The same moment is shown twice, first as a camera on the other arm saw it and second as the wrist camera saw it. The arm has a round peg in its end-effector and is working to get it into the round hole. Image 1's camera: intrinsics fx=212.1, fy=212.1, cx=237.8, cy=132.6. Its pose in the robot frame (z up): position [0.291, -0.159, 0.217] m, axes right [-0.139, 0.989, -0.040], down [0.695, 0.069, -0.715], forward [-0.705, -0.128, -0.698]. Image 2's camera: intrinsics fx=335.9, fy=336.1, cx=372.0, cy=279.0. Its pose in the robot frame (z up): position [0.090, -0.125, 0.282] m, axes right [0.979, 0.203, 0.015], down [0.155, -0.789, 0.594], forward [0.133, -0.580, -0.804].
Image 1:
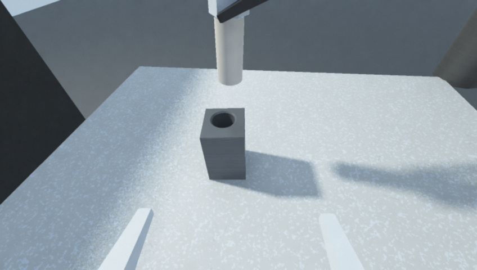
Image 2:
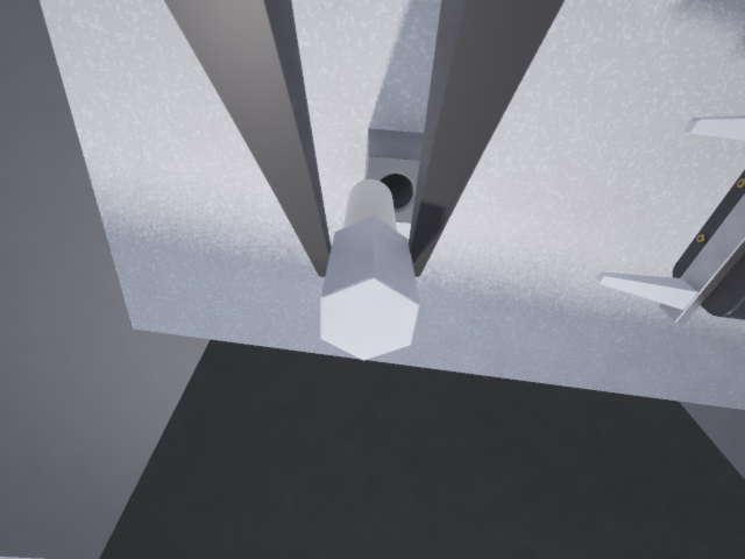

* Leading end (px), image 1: (230, 80)
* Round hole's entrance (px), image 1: (223, 118)
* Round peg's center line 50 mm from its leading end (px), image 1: (229, 26)
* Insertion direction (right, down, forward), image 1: [0.04, 0.72, 0.70]
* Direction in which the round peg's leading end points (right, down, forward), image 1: [-0.01, 0.73, 0.68]
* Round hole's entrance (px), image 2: (394, 193)
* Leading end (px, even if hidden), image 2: (370, 200)
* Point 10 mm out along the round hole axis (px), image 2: (395, 199)
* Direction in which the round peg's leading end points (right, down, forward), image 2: [0.00, -0.55, 0.84]
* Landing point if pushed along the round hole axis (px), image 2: (369, 177)
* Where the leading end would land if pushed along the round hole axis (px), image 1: (232, 108)
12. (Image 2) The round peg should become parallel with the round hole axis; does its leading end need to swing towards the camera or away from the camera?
Towards
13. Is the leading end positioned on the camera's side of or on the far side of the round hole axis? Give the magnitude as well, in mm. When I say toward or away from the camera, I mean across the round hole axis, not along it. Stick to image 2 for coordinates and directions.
Camera's side, 12 mm
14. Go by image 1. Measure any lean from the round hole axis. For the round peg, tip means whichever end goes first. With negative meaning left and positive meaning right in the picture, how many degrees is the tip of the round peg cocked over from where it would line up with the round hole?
-3°
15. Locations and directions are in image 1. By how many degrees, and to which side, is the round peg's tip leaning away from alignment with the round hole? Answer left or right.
3 degrees, left
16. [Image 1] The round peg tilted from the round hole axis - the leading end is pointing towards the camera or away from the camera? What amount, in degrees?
Towards, 1 degree
